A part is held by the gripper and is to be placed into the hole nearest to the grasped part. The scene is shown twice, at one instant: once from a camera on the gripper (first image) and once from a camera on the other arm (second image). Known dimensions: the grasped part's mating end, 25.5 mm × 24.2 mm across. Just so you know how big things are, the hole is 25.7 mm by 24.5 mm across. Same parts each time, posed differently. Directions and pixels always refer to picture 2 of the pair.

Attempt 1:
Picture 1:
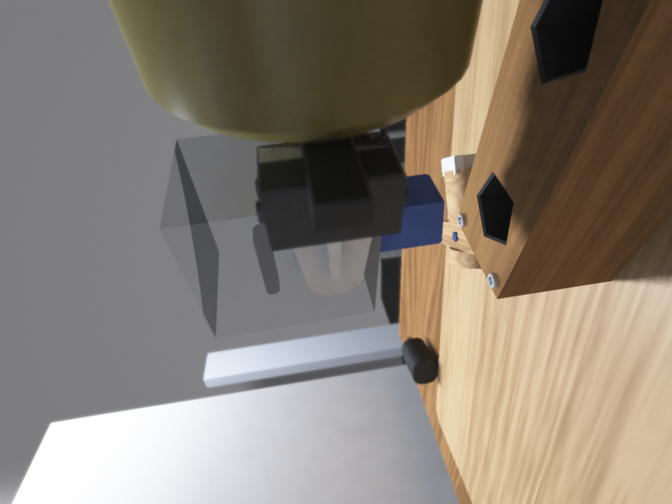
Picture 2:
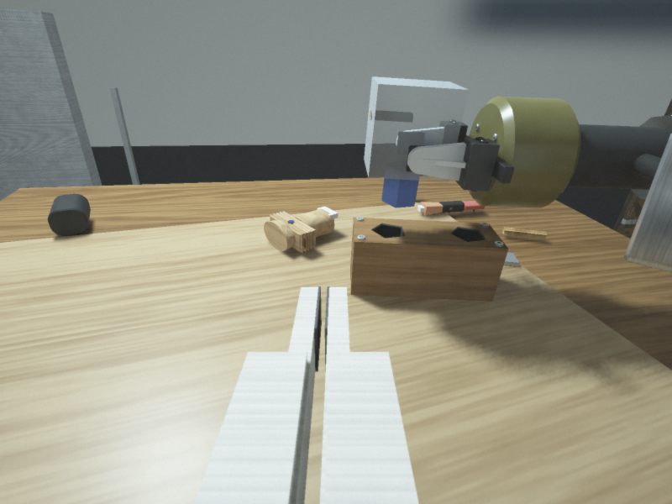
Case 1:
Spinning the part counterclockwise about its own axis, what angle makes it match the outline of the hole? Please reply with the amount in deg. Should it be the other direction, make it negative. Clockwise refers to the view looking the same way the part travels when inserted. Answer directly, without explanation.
-2

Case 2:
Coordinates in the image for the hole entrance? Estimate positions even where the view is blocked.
[389, 230]

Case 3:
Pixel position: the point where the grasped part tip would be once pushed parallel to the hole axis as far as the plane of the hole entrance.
[394, 230]

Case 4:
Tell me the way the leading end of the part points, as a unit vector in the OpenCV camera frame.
[-0.06, 0.86, 0.51]

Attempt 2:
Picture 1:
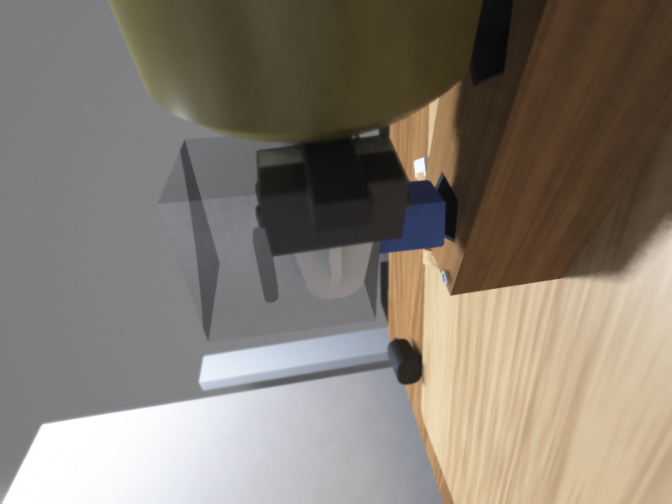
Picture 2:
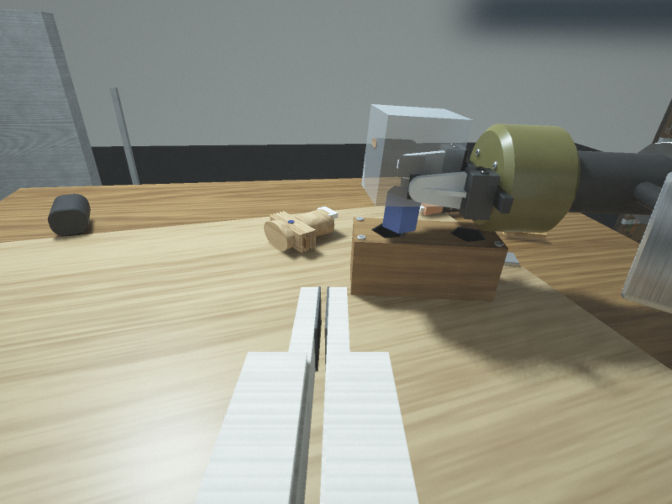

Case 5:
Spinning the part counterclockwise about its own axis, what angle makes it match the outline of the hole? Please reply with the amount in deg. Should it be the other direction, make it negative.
-11

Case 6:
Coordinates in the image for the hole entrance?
[389, 230]

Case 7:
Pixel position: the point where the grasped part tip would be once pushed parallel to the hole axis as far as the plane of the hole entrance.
[397, 235]

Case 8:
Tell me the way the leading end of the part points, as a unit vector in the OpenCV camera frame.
[-0.08, 0.87, 0.48]

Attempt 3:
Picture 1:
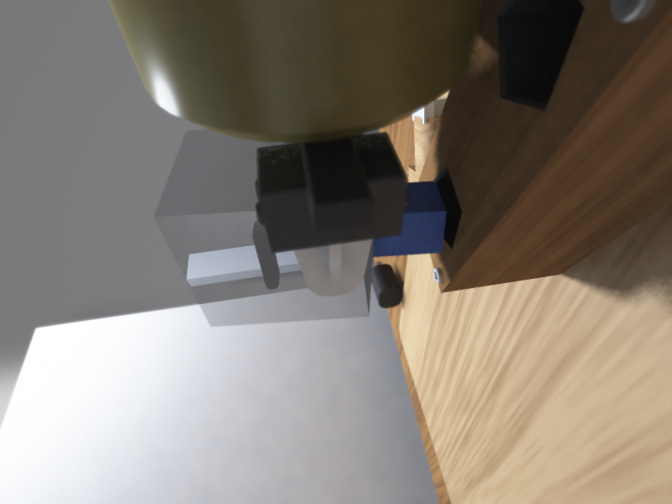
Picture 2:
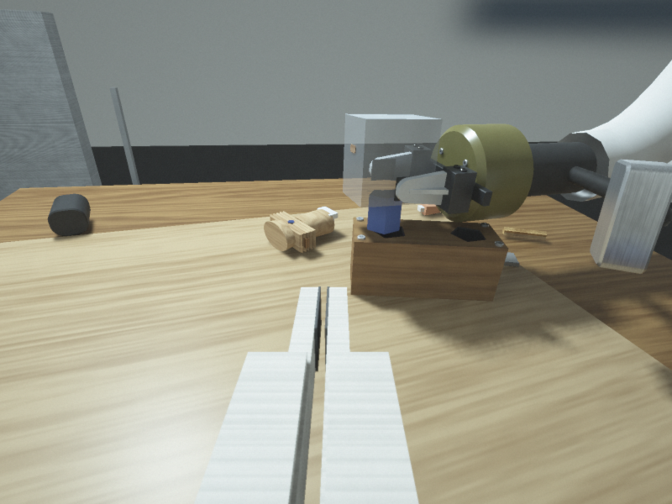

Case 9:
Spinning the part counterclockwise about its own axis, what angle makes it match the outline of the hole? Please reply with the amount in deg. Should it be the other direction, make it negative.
-18

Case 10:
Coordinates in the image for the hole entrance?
[389, 230]

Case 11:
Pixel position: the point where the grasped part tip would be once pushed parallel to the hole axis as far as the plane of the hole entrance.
[382, 230]

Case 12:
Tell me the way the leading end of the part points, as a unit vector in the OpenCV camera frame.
[-0.03, 0.91, 0.40]
